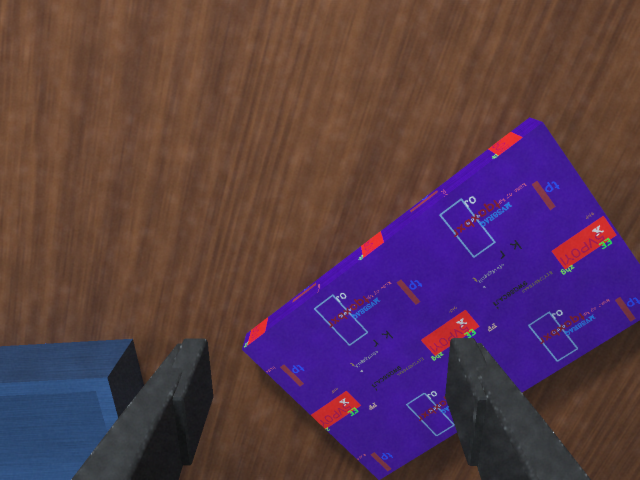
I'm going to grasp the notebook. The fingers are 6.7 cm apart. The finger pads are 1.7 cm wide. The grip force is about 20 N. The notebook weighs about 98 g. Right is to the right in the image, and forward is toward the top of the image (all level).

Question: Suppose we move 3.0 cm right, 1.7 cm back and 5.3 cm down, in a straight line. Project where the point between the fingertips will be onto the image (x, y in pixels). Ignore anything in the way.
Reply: (404, 324)

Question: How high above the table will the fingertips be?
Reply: 0.0 cm

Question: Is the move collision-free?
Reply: No.
